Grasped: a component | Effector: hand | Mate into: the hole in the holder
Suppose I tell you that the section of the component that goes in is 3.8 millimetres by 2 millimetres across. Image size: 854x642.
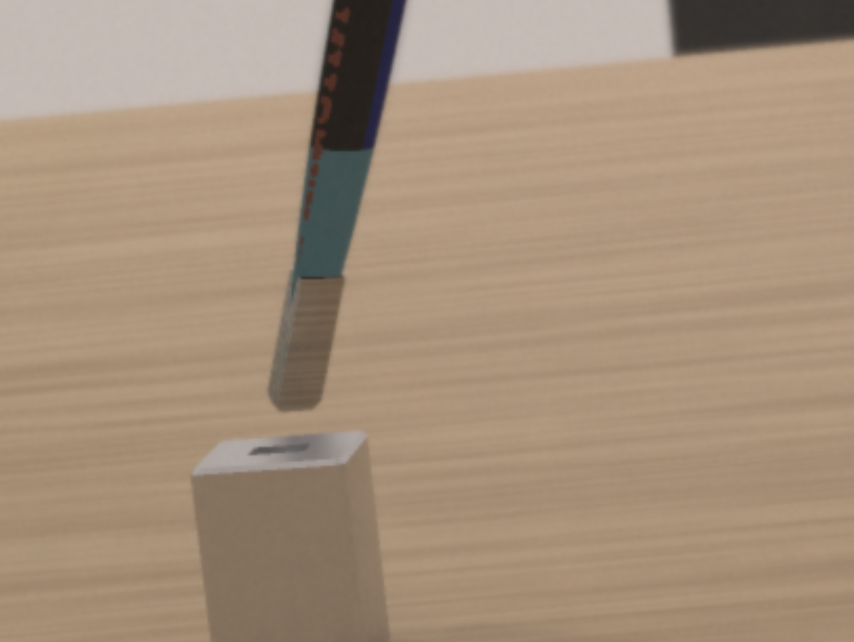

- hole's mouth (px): (279, 449)
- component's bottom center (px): (292, 406)
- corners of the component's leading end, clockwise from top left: (271, 403), (304, 401), (312, 409), (280, 412)
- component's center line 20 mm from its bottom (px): (336, 174)
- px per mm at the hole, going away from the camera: 2.8
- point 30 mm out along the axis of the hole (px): (232, 52)

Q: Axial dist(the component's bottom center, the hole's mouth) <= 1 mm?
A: yes
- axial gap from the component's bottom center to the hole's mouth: 0.6 mm
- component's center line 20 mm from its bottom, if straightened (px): (263, 156)

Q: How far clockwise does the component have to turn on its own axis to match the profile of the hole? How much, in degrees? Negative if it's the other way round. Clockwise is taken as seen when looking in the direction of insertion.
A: +39

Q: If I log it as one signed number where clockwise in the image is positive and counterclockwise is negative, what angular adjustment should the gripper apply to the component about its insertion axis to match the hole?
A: 39°

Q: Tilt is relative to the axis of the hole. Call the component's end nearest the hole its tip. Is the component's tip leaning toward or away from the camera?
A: It's leaning away from the camera.

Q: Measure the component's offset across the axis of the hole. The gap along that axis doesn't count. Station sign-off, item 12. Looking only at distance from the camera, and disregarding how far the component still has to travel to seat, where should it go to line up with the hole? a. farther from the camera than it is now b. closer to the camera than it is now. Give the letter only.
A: b

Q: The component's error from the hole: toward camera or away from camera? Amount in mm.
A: Away from camera, 12.7 mm.

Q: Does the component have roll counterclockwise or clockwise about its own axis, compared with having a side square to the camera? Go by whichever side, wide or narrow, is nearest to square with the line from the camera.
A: counterclockwise

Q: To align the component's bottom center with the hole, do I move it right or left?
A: left

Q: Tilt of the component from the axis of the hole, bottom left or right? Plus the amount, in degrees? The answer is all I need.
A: 16 deg left

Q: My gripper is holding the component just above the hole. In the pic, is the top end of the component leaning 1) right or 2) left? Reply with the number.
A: 1
